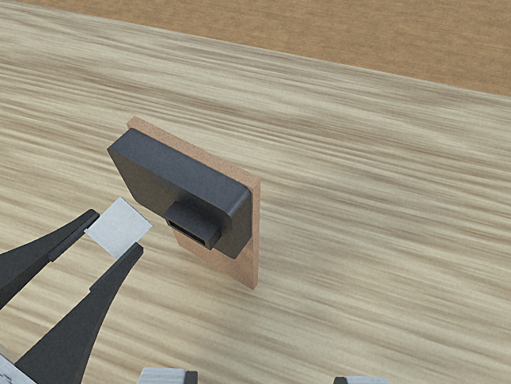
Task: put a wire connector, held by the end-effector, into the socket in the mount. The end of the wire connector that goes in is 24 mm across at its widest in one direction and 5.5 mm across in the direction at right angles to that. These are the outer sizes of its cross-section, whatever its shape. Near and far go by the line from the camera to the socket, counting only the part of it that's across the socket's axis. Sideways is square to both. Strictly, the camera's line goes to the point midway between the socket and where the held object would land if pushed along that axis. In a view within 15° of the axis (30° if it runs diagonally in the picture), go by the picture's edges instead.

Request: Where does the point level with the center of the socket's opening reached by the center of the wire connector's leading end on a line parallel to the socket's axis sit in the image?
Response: (141, 207)
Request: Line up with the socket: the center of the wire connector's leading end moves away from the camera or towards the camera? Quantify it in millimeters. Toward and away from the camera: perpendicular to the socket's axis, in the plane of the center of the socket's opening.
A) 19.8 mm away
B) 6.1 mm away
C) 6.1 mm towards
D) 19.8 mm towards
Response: D
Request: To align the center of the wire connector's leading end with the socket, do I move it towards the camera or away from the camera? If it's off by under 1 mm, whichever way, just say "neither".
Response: towards
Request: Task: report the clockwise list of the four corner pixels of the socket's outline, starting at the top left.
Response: (168, 219), (204, 240), (205, 245), (170, 224)
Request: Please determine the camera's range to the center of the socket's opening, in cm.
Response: 18.1 cm
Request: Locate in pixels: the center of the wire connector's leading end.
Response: (137, 211)
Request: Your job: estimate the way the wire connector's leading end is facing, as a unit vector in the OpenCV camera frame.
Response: [0.66, -0.74, 0.13]
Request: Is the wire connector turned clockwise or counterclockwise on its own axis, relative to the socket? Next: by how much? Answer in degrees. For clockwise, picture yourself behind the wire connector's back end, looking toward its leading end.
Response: clockwise, 25°
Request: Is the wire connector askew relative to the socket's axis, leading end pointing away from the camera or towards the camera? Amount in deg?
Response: towards, 17°
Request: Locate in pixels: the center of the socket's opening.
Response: (186, 232)
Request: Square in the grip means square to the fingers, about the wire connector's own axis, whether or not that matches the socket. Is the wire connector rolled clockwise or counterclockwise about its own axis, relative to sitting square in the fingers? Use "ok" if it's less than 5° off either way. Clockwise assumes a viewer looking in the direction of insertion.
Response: clockwise
